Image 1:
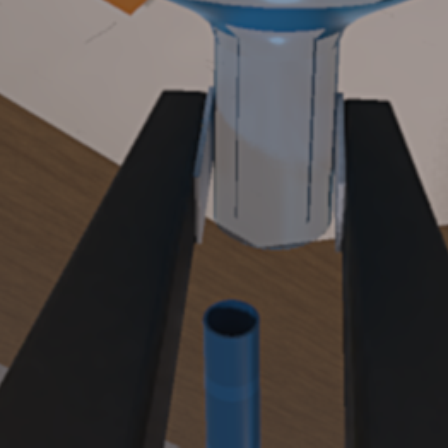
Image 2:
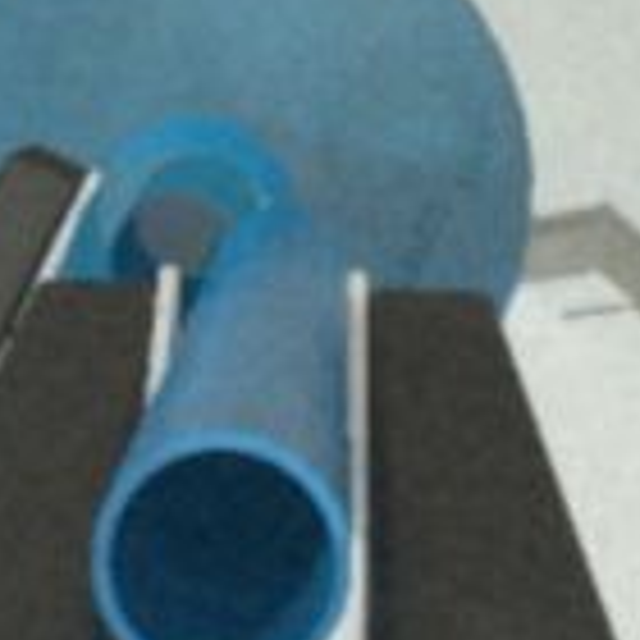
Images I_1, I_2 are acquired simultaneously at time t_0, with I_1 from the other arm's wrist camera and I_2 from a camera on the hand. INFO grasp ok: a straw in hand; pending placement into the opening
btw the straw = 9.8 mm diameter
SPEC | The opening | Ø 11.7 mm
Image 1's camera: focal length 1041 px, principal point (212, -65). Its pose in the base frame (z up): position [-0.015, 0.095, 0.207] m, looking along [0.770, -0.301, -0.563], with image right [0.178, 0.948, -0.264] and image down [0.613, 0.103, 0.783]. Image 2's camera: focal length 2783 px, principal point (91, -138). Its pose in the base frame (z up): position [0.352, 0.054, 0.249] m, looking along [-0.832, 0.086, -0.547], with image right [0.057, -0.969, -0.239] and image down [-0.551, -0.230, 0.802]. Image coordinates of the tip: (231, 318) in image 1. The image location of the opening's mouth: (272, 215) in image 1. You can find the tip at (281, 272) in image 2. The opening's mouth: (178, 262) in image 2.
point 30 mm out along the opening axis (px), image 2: (154, 323)
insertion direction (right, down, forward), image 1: [0.00, -0.95, -0.31]
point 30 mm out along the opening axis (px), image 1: (268, 371)
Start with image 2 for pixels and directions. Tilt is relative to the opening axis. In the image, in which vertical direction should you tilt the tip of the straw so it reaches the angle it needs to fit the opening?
Up
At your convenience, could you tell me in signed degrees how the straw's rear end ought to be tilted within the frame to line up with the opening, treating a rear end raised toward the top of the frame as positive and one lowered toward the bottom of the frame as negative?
-2°
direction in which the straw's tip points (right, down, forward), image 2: [0.09, 0.04, 1.00]
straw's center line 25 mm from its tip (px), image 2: (272, 313)
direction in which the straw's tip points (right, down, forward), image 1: [-0.02, -0.94, -0.35]
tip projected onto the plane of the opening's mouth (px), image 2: (287, 226)
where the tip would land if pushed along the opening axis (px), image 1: (233, 189)
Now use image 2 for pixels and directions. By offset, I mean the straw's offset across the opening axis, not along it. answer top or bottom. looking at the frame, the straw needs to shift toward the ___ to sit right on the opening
bottom
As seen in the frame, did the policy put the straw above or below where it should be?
Above
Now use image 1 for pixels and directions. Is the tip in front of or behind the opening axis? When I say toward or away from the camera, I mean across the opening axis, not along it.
behind
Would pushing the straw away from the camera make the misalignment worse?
Yes
